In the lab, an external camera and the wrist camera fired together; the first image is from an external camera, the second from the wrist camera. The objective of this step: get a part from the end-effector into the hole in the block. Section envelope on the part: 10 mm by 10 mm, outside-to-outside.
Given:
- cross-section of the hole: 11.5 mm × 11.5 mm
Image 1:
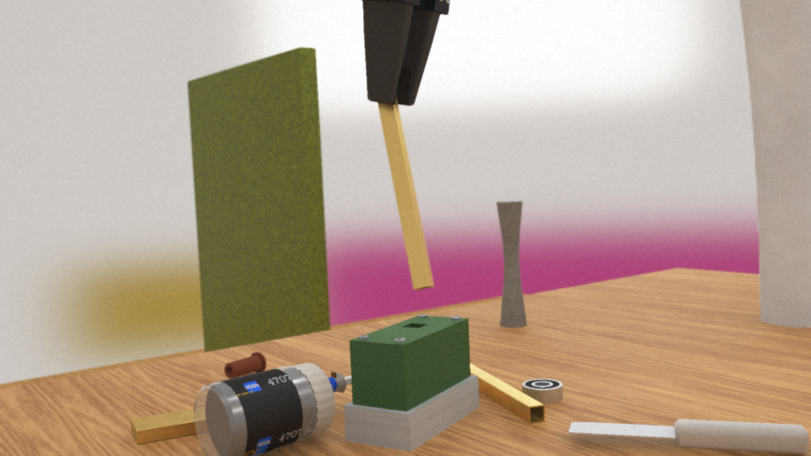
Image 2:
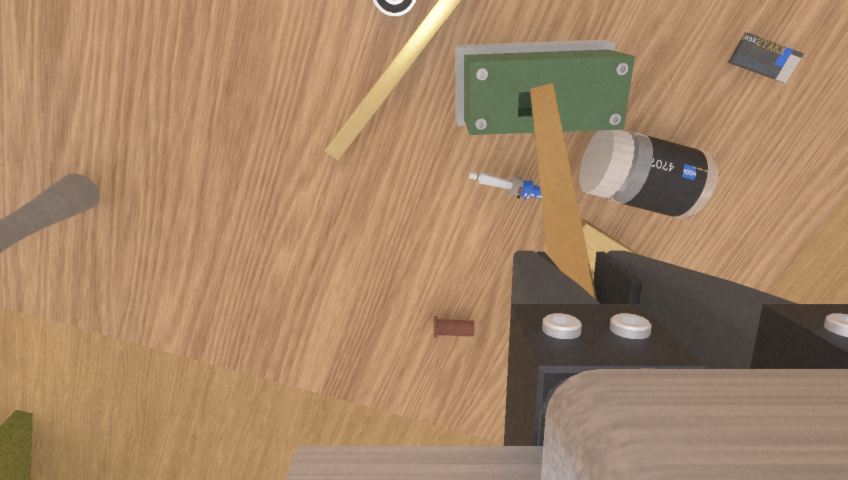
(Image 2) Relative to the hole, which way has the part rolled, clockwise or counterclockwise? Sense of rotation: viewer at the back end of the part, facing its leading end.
counterclockwise
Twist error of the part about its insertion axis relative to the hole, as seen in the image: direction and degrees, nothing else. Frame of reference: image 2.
counterclockwise 15°
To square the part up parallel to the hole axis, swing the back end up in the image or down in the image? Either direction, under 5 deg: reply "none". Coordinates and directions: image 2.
up
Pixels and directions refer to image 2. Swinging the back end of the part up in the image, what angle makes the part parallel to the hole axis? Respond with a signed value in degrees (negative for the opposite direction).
15
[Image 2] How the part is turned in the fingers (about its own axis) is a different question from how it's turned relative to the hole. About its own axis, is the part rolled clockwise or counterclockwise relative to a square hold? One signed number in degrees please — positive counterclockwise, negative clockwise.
17
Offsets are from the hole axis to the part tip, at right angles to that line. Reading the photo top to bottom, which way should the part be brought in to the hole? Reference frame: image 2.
Toward the bottom
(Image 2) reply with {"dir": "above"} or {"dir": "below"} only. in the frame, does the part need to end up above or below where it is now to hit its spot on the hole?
{"dir": "below"}
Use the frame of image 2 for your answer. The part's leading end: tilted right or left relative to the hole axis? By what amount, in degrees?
7 deg right
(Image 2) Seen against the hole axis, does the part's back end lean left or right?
left
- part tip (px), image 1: (424, 287)
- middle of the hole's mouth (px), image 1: (415, 325)
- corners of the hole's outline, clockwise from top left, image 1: (401, 326), (411, 323), (428, 324), (418, 328)
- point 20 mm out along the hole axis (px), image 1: (413, 291)
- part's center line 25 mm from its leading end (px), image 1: (415, 245)
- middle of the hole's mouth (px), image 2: (530, 104)
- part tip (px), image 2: (543, 96)
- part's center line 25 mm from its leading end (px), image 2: (547, 124)
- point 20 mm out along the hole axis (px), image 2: (539, 112)
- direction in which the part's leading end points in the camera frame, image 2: [0.12, -0.65, 0.75]
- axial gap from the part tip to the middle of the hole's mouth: 22.4 mm
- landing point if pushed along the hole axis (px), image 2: (532, 88)
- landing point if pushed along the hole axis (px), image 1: (425, 326)
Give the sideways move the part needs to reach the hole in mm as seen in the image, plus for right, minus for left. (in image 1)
-6.1 mm
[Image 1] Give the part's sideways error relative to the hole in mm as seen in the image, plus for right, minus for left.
+6.1 mm
